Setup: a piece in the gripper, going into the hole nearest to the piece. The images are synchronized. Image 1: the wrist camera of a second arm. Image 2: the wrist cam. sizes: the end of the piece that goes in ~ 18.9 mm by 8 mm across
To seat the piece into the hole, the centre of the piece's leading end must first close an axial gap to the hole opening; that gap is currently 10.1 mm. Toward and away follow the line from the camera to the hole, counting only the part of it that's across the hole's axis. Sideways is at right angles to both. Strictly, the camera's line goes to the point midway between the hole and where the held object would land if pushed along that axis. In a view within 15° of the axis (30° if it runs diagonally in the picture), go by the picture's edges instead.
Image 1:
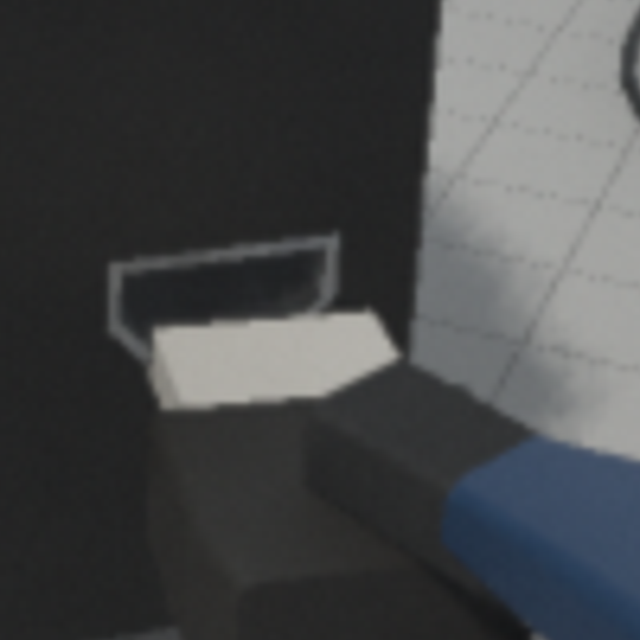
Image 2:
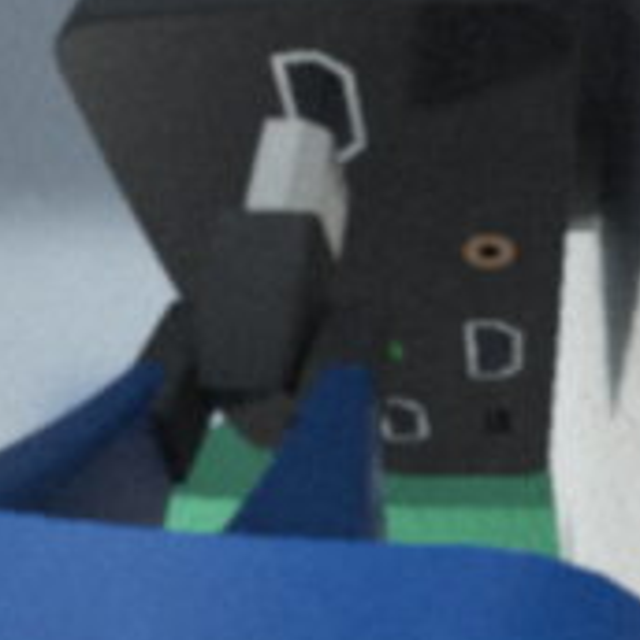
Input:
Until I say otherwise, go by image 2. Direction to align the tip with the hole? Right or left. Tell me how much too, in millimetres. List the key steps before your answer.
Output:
Tip at [311, 162], hole at [322, 110]
Gap along the axis ≈ 10.1 mm
Pushed straight in, it lands at [323, 110]
Its miss has a component of 0.9 px right
Scale that way ≈ 6.96 px/mm
Offset = 0.9 / 6.96 = 0.1 mm
Final answer: 0.1 mm left
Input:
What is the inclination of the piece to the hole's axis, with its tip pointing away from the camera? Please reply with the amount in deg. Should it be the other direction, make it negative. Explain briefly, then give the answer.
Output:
If it were straight, the piece would be seen about 49° from end-on
It's seen about 55° from end-on
Its back end leans 55 - 49 = 6° farther from the camera, so its tip points closer to the camera
Final answer: -6
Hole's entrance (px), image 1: [223, 300]
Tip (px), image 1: [260, 360]
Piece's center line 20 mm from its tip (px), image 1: [323, 492]
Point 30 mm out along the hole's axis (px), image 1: [351, 492]
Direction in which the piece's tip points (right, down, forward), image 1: [-0.21, -0.37, 0.90]
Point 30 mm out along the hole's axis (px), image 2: [286, 283]
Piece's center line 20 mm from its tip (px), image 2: [287, 294]
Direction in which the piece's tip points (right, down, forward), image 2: [0.03, -0.88, 0.48]
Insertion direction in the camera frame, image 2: [0.00, -0.82, 0.57]
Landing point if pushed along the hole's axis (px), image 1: [221, 301]
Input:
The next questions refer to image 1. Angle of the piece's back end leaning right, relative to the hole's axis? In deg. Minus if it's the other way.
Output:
-5
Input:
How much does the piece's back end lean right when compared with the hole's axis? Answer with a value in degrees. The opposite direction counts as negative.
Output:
-5
